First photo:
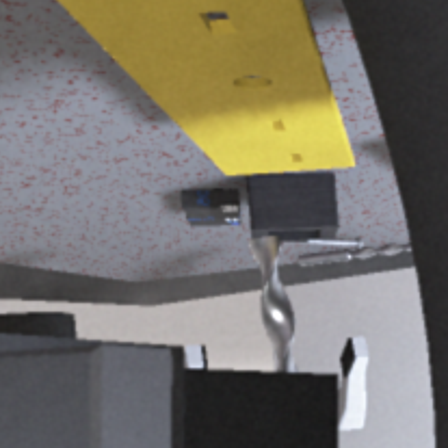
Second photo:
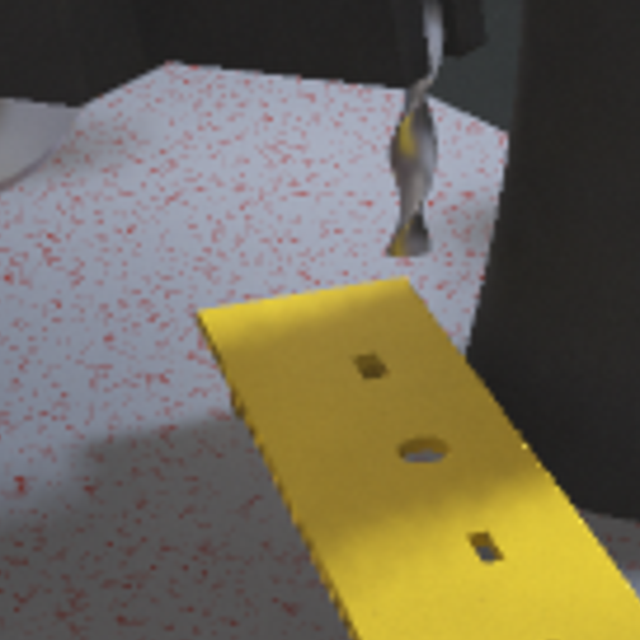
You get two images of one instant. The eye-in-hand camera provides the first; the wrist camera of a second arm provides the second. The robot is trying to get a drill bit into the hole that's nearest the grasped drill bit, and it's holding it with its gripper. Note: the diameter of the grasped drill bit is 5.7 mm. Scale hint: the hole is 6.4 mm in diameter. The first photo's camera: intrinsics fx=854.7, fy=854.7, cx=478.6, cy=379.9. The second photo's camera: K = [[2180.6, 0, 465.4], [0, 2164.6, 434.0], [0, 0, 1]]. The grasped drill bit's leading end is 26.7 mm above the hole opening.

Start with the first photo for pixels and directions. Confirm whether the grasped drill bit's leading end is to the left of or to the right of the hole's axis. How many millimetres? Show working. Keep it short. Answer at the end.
Leading end at (263, 238), hole at (252, 83)
Gap along the axis ≈ 26.7 mm
Pushed straight in, it lands at (250, 82)
Its miss has a component of 2.2 px to the left
Scale that way ≈ 6.01 px/mm
Offset = 2.2 / 6.01 = 0.4 mm
=> left, 0.4 mm
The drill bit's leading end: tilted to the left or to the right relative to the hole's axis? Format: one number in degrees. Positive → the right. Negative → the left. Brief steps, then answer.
Leading end at (263, 238)
20 mm back along its center line: (284, 353)
If it were straight, that would be at (273, 354)
The difference has a component of 10.5 px to the right
At about 5.94 px/mm, that's 10.5 / 5.94 = 1.8 mm
Its tail end leans asin(1.8 / 20) = 5° that way, so its leading end points to the left
=> -5
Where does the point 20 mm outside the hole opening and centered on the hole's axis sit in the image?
(262, 199)
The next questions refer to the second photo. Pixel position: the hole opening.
(423, 449)
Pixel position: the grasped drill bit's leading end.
(408, 252)
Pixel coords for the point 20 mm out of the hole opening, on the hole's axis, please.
(415, 304)
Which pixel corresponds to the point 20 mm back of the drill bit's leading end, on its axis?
(415, 96)
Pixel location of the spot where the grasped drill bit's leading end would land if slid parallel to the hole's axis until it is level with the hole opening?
(420, 448)
